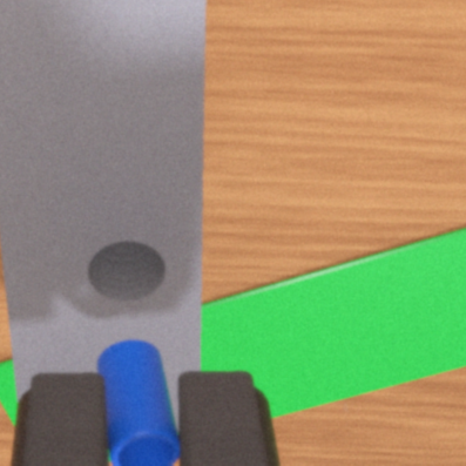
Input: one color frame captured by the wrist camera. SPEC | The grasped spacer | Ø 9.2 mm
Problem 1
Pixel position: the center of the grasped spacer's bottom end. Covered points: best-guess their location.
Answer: (129, 362)
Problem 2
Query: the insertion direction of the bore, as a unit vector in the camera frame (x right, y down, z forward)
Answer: [-0.01, -0.48, 0.88]
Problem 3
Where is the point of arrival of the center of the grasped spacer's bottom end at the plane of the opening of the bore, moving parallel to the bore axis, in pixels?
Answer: (124, 310)
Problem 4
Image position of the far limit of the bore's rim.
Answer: (129, 300)
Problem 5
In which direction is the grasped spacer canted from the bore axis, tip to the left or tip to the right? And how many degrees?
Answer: Left, 4 deg
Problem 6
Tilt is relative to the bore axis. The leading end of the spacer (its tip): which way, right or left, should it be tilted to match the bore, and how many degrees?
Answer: Right, 4°
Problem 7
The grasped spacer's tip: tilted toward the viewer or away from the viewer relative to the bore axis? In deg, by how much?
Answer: Toward, 4 deg
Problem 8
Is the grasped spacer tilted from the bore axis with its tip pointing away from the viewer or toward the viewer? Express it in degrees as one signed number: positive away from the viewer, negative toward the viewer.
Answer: -4
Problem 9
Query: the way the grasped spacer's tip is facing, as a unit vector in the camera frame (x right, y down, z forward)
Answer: [-0.09, -0.53, 0.84]
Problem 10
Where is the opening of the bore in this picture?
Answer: (126, 271)
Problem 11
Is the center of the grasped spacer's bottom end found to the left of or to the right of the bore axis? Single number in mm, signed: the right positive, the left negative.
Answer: -0.9
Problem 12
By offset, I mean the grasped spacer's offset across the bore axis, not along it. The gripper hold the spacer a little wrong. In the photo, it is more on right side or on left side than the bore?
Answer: Left side
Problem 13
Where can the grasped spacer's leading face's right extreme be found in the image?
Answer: (161, 357)
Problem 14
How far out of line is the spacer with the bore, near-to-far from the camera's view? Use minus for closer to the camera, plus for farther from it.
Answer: +7.6 mm
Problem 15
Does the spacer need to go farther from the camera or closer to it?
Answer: Closer to the camera, by 7.6 mm.
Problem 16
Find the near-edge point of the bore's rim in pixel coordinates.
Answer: (123, 241)
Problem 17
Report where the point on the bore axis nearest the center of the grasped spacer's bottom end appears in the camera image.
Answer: (131, 322)
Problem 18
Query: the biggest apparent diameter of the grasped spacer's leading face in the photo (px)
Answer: 65 px
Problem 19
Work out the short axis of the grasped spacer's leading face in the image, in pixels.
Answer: 44 px
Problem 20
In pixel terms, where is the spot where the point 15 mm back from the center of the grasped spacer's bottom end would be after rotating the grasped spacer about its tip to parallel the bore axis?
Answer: (137, 450)
